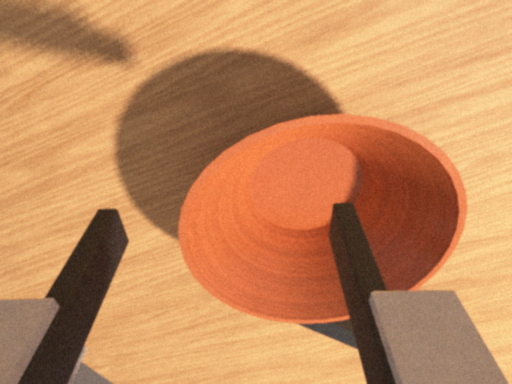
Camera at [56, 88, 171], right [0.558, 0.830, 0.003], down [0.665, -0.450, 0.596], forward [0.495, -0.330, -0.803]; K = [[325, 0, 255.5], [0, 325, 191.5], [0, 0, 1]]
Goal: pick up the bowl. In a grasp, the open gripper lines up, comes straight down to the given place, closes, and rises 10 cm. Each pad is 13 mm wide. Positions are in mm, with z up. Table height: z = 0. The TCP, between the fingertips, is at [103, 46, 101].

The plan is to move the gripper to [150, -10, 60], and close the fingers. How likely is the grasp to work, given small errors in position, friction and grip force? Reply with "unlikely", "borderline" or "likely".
unlikely
